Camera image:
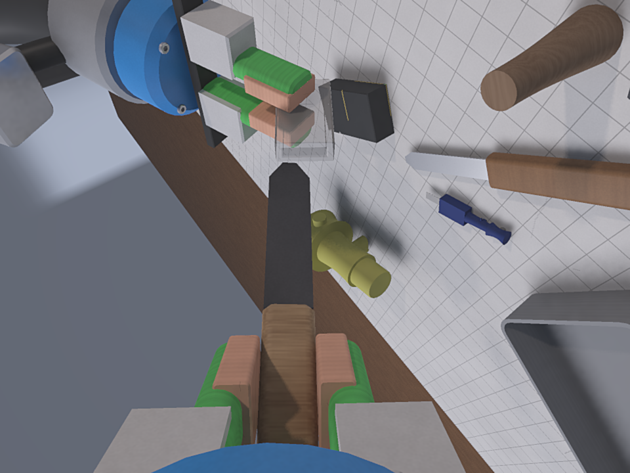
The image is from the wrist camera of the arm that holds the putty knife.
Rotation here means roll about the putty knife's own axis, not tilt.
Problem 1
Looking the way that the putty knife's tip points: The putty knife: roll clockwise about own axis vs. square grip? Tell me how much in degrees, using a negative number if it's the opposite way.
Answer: +5
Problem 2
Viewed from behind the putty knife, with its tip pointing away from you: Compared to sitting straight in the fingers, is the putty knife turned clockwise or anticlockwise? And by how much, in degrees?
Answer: clockwise, 5°
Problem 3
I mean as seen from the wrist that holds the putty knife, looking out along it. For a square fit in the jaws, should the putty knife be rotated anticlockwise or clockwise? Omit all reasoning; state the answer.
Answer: anticlockwise
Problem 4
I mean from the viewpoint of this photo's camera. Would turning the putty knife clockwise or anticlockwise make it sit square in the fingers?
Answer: anticlockwise
